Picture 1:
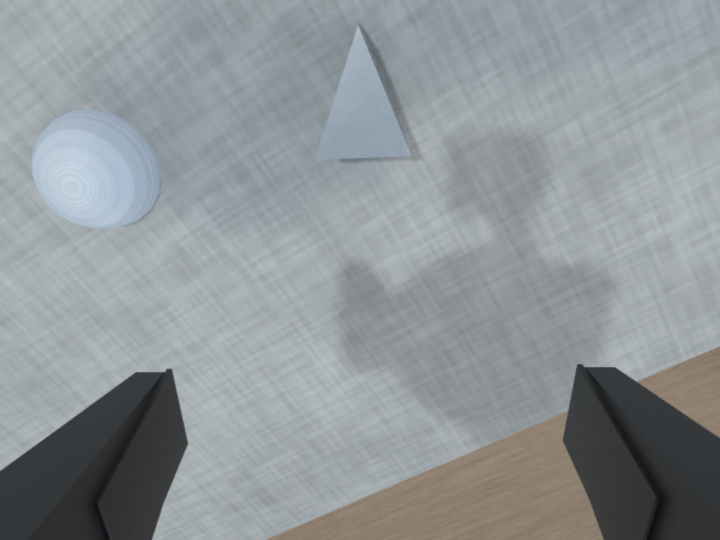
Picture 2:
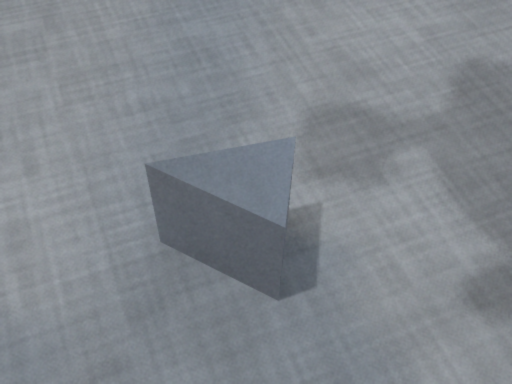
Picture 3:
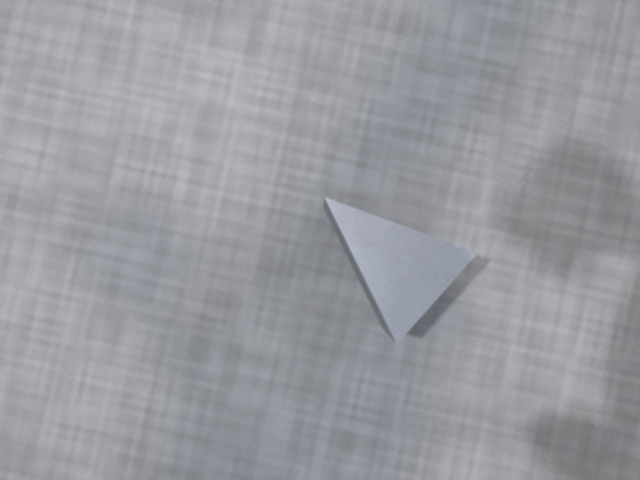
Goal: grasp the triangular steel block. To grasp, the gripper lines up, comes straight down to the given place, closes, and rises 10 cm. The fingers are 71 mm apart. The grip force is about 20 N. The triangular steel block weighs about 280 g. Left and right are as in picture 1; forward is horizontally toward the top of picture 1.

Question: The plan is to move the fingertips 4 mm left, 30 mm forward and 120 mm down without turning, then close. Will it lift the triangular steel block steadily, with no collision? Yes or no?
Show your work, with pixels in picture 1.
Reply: Open fingertips: (262, 120) and (459, 115)
Their height above the table: 46 mm
Way in: clear.
Between the pads: nothing. They close 3 mm short of it.
Answer: No

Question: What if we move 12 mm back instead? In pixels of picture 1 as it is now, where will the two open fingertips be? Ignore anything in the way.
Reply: (190, 457) and (558, 454)

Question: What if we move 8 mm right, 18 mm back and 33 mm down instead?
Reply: (264, 377) and (544, 374)

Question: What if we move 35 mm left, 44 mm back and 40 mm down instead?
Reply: (126, 433) and (372, 431)
